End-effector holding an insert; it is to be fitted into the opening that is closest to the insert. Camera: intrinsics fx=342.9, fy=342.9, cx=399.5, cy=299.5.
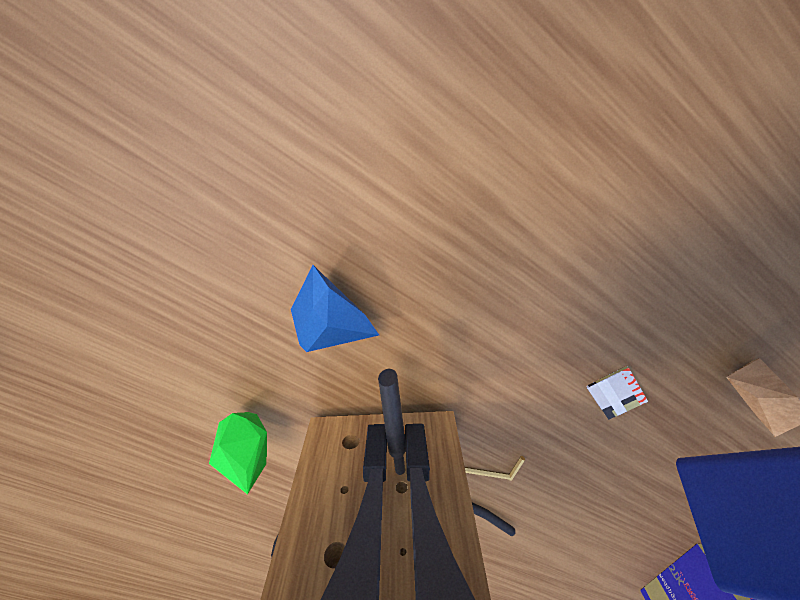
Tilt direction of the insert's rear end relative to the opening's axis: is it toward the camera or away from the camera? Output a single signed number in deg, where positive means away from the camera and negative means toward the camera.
7
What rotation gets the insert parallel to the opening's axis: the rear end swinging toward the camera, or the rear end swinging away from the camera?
Toward
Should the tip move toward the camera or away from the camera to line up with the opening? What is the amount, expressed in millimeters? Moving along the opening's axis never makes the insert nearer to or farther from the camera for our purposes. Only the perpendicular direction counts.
Toward, 7.0 mm
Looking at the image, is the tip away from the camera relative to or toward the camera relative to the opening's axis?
Away
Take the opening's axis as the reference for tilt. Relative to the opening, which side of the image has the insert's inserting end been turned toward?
Right
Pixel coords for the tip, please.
(400, 470)
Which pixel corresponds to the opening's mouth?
(401, 487)
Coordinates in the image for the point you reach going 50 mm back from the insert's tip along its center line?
(388, 382)
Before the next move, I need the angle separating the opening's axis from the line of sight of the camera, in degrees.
33°
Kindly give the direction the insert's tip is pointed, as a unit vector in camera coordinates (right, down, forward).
[0.10, 0.92, 0.37]
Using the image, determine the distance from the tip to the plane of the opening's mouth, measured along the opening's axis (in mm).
1.9 mm
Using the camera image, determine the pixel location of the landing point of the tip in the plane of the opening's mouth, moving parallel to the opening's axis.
(400, 473)
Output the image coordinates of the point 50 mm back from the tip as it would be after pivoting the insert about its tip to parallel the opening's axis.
(394, 391)
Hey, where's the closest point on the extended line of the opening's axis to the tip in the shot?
(401, 484)
